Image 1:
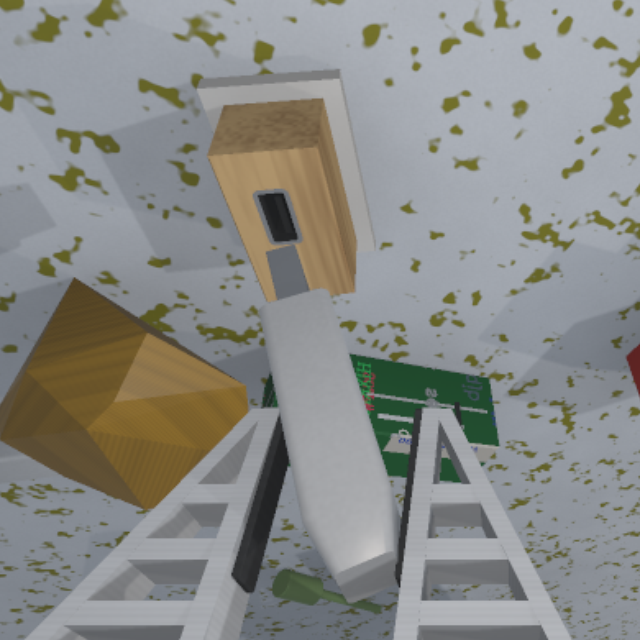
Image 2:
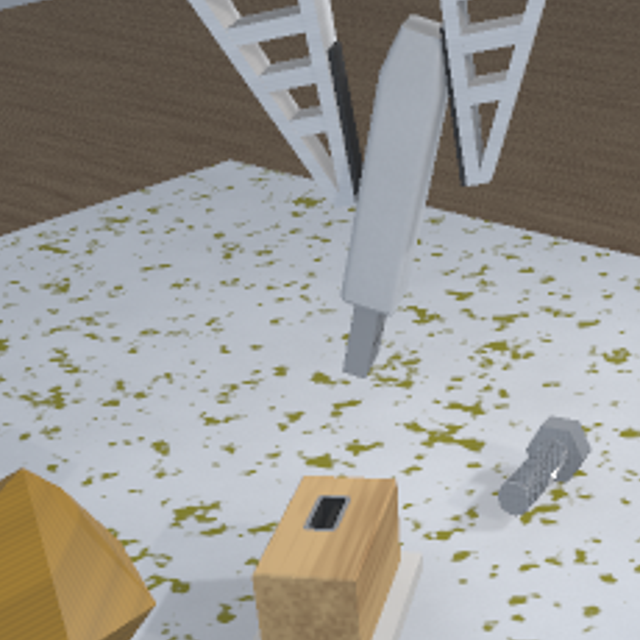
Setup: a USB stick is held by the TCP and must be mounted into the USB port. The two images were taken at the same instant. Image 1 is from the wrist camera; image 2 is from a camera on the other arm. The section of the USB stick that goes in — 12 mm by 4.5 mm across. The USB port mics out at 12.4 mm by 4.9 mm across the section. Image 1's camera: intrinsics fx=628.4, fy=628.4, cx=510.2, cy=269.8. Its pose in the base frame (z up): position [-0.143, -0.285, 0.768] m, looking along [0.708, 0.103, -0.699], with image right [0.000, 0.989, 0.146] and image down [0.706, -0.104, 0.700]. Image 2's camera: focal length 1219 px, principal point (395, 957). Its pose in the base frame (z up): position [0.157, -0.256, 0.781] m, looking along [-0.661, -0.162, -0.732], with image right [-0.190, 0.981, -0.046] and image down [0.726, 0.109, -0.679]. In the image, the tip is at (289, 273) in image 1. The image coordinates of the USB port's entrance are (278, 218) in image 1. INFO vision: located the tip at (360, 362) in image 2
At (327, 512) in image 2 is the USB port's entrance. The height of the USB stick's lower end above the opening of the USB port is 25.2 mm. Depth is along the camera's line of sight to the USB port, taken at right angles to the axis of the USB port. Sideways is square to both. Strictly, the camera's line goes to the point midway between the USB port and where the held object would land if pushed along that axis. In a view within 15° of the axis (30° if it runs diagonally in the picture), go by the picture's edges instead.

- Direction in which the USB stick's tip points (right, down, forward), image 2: [-0.22, 0.63, 0.75]
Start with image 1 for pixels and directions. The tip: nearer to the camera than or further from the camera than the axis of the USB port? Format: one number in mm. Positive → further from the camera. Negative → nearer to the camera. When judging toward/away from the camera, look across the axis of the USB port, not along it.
-10
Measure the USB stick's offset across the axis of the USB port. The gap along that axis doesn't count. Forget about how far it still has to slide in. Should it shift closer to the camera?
No
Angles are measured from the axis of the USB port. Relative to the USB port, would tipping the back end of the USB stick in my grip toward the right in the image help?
No
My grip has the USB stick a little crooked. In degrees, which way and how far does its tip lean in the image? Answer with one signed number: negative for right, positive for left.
14°
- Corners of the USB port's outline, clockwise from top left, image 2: (322, 497), (346, 498), (332, 529), (307, 527)
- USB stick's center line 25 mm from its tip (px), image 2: (389, 215)
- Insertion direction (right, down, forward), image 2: [0.05, 0.68, 0.73]
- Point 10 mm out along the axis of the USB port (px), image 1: (272, 252)
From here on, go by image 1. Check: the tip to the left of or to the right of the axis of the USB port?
Right
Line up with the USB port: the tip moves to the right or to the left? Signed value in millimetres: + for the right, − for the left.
-3
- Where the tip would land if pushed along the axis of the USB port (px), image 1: (302, 181)
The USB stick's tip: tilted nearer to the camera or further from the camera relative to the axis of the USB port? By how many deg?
6° further
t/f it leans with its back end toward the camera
true
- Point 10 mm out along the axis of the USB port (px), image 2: (322, 463)
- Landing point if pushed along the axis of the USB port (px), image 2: (369, 494)
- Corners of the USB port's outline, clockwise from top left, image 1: (257, 194), (283, 192), (298, 239), (274, 242)
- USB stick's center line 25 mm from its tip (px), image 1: (320, 391)
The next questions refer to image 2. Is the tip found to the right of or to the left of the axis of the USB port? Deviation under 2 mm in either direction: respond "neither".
Right
